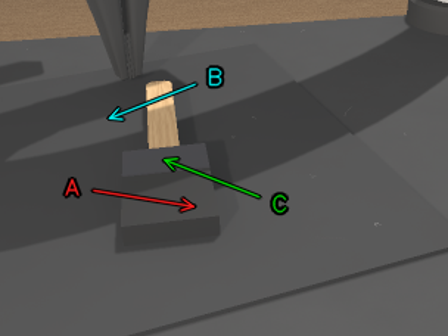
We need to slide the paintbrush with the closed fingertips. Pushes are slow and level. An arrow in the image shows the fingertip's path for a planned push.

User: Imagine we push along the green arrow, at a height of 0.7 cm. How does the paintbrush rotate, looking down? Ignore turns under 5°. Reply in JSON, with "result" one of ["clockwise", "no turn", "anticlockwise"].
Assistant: {"result": "clockwise"}
